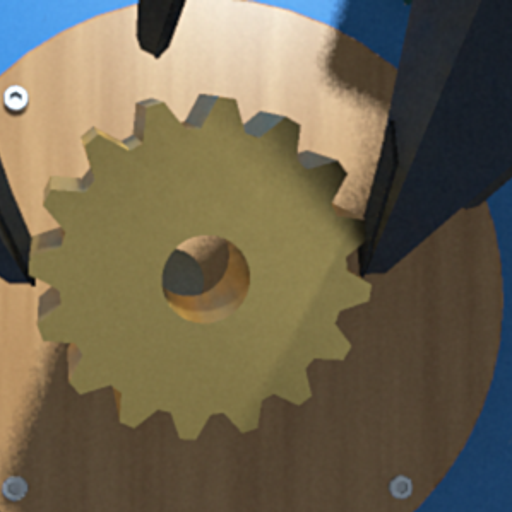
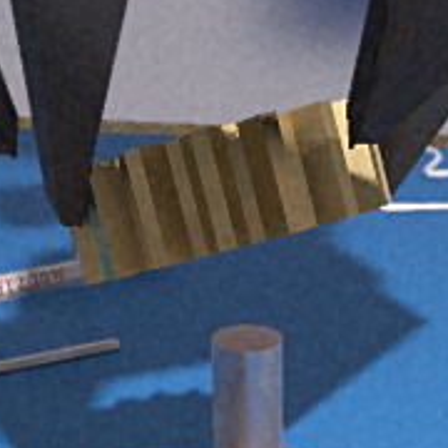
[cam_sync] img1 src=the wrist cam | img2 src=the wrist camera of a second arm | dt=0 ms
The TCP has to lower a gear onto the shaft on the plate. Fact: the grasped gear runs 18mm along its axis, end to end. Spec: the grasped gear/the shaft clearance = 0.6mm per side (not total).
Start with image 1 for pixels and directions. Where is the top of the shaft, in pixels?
(170, 280)

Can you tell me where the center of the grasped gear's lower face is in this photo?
(189, 257)

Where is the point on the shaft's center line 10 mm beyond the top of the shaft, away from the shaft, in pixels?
(172, 273)

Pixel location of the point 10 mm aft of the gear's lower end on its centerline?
(198, 269)

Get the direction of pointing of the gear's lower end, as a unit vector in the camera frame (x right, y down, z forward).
[-0.17, -0.36, 0.92]

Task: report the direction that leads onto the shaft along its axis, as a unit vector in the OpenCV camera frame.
[-0.08, -0.01, 1.00]

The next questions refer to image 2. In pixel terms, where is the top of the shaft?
(247, 338)

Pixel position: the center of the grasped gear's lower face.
(236, 245)

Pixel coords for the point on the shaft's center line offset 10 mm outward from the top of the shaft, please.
(246, 284)

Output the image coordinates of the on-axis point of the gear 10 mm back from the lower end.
(221, 187)

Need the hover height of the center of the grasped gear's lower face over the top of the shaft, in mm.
18.0

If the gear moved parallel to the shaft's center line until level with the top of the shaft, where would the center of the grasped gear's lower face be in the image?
(237, 344)

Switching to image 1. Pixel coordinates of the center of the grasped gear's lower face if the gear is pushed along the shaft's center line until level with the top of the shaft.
(185, 272)

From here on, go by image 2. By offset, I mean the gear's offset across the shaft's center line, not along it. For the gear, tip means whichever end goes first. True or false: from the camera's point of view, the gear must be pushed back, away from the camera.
True

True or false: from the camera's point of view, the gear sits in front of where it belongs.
True

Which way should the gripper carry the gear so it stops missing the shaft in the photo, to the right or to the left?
It should carry it to the right.

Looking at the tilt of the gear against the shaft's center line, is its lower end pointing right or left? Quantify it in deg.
14° right

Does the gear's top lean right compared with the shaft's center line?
no

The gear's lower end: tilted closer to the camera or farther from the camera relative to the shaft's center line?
closer

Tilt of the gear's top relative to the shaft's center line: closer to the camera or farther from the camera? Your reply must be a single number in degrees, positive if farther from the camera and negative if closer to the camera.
16

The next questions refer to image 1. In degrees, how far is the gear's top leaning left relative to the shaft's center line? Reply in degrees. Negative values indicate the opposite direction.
-6
